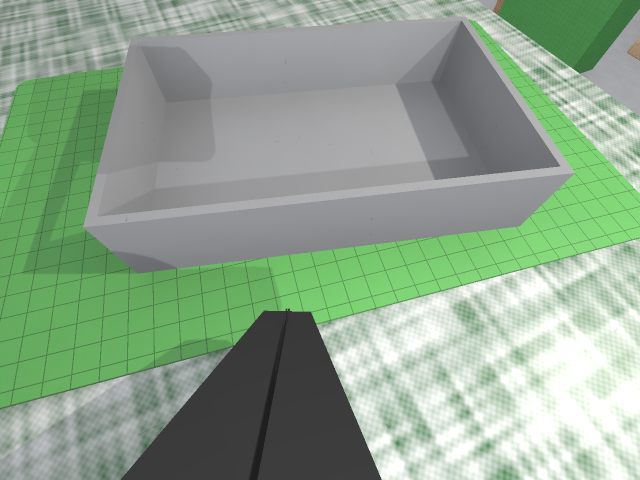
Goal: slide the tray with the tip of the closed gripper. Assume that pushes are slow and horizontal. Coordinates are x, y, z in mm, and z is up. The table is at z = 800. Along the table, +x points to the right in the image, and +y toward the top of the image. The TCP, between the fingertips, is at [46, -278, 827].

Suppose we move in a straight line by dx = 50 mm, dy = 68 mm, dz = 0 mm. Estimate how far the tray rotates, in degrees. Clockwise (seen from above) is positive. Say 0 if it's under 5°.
-14

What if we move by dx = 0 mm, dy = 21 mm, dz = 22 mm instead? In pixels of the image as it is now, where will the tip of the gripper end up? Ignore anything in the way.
[286, 237]

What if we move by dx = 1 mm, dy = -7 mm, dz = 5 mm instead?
[289, 342]

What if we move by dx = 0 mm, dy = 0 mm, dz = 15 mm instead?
[284, 310]

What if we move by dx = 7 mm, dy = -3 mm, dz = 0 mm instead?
[309, 331]

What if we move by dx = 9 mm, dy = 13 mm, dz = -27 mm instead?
[314, 310]

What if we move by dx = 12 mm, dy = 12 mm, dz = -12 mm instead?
[322, 302]
